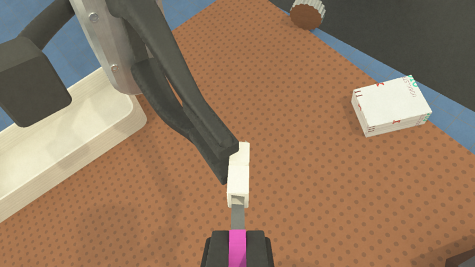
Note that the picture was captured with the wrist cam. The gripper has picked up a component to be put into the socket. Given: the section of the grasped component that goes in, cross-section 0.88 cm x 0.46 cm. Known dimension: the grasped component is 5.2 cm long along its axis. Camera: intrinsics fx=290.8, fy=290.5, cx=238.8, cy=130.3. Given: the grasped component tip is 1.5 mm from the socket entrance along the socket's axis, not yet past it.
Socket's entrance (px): (237, 200)
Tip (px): (238, 208)
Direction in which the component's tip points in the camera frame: [0.00, -0.78, 0.62]
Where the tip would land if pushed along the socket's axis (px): (238, 204)
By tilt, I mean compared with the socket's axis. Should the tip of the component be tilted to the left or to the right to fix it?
The tip should be tilted to the right.
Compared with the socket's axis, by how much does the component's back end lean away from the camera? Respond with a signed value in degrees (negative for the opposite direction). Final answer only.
+2
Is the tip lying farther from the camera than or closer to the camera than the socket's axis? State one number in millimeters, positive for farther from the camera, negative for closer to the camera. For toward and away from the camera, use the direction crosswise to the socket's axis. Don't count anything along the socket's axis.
+3
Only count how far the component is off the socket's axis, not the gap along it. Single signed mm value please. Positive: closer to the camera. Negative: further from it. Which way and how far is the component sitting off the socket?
-3
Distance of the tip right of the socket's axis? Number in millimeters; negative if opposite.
0
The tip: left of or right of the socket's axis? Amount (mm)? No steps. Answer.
0 mm
